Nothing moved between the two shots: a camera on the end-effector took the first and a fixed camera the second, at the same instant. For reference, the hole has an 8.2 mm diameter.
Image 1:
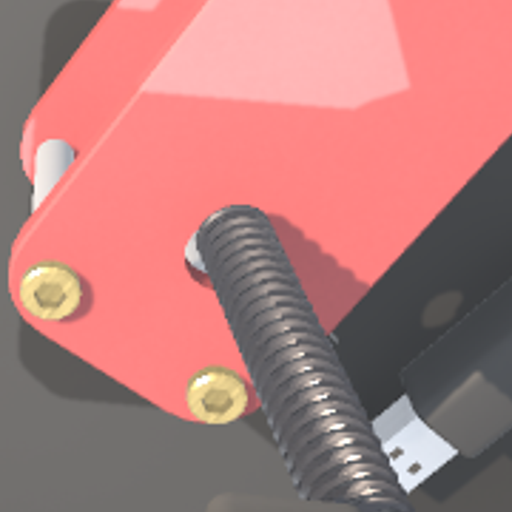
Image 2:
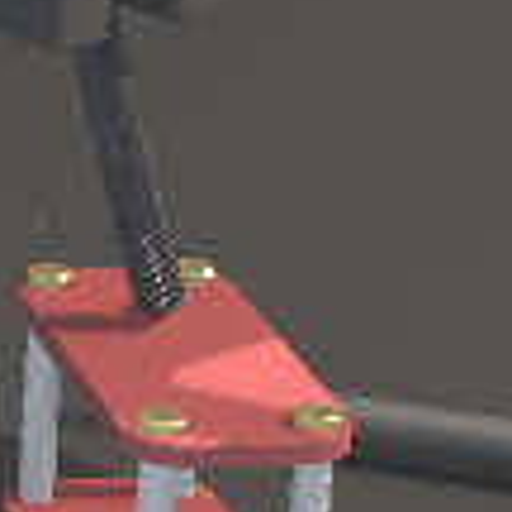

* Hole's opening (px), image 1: [224, 256]
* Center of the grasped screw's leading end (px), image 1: [232, 232]
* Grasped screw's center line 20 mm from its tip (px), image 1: [298, 378]
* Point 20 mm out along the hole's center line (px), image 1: [249, 364]
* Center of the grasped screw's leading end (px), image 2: [160, 304]
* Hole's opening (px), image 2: [137, 314]
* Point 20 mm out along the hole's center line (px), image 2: [146, 182]
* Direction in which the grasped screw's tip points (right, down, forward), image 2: [0.27, 0.94, 0.23]
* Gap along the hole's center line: 2.8 mm
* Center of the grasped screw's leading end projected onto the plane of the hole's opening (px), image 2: [159, 323]
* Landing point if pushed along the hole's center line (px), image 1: [229, 220]

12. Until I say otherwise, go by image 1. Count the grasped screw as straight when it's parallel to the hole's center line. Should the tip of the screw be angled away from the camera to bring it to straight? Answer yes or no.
yes

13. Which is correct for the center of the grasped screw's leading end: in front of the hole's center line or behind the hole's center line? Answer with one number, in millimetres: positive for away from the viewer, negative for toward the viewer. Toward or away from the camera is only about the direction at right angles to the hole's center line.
-4.0

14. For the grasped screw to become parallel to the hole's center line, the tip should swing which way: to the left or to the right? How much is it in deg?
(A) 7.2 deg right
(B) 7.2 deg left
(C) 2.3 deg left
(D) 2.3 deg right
A

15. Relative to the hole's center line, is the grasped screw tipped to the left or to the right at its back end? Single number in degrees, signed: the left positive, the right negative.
-7.2

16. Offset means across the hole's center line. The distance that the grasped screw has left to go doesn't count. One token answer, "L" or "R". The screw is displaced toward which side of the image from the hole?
R

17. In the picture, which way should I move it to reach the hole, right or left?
left
